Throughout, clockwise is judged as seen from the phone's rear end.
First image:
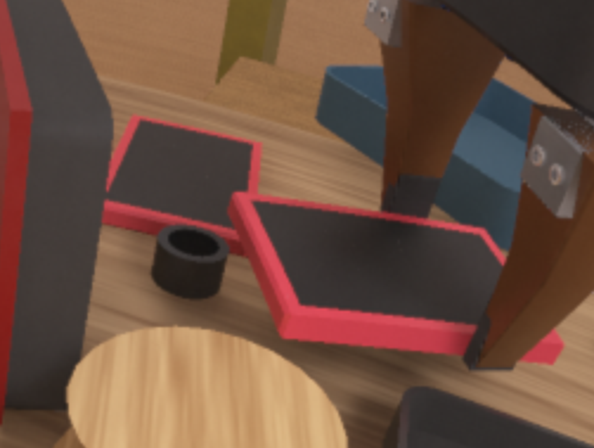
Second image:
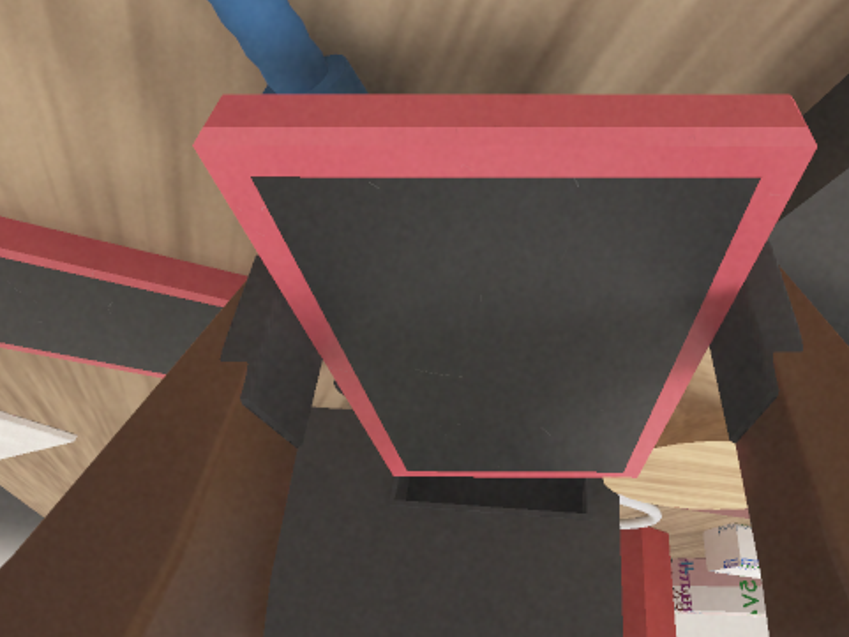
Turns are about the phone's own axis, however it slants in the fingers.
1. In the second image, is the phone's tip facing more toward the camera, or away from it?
Away
